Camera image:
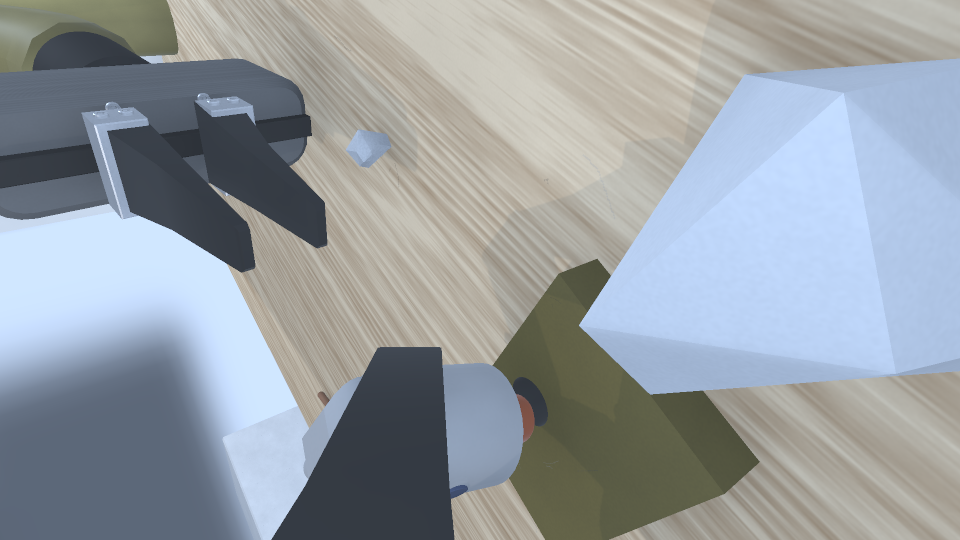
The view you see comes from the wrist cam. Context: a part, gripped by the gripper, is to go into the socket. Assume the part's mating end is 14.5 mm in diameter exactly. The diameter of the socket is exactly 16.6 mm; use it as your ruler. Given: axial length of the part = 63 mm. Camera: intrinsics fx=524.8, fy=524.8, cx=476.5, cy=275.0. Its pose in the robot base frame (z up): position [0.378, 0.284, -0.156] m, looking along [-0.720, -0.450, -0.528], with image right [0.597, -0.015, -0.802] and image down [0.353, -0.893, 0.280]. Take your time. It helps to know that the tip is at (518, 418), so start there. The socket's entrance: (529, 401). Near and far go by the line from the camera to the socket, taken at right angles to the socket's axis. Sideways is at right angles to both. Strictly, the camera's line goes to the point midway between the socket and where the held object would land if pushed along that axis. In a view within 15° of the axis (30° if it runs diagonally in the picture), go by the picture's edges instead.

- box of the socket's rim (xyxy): [512, 377, 547, 426]
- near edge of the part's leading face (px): (533, 412)
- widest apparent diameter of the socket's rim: 54 px
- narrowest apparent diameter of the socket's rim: 27 px
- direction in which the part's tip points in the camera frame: [0.80, 0.06, 0.60]
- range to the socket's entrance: 17.2 cm
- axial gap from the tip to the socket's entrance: 6.7 mm
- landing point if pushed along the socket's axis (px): (535, 408)
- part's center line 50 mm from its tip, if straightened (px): (370, 500)
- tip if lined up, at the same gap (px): (513, 410)
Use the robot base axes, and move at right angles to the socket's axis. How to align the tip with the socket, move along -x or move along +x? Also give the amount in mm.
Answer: -x, 2.7 mm
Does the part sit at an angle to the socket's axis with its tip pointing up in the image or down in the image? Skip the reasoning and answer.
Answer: down
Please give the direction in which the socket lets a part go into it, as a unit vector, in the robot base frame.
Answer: [0.00, 0.00, -1.00]
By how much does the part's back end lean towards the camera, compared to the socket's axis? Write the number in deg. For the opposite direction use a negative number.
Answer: 13
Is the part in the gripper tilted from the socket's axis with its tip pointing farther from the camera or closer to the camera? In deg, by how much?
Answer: farther, 13°
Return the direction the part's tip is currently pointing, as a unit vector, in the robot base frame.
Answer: [0.06, -0.34, -0.94]
